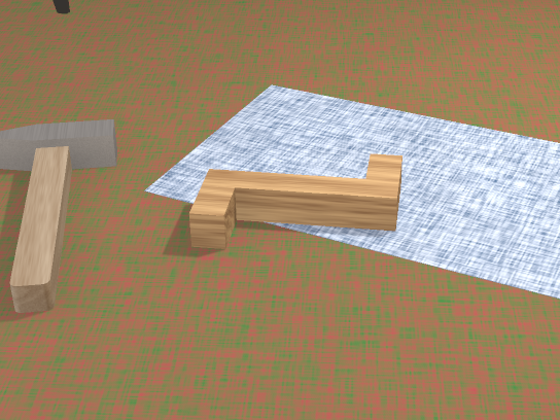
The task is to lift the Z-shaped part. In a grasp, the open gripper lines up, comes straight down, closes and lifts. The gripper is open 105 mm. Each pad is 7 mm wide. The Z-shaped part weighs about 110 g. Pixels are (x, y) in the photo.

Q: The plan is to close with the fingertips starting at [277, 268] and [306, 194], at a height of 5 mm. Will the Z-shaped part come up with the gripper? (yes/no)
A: yes
